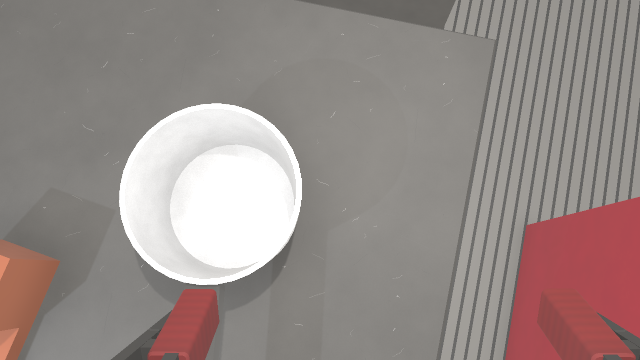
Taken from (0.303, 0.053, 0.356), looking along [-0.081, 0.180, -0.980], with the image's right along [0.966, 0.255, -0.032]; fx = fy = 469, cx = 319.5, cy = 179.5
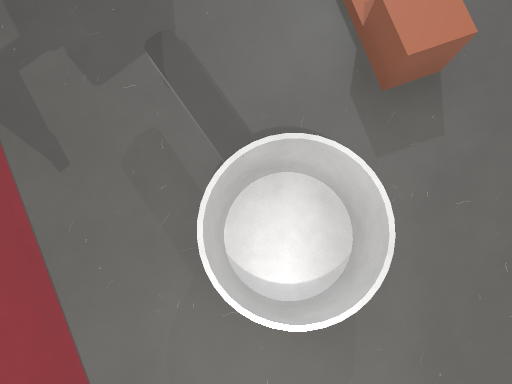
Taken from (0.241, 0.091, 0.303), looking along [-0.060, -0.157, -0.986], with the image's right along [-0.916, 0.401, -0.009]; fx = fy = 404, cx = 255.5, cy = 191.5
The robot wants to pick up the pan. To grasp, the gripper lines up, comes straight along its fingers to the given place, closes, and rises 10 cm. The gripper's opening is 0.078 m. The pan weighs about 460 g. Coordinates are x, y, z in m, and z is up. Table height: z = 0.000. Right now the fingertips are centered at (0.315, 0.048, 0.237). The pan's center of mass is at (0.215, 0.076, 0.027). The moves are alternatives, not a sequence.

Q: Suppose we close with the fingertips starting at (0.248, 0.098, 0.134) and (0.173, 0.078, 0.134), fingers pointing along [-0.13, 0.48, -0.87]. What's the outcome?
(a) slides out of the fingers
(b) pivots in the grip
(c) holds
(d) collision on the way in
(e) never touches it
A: e

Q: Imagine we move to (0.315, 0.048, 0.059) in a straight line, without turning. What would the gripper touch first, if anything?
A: Nothing

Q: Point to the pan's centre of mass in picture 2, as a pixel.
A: (285, 225)
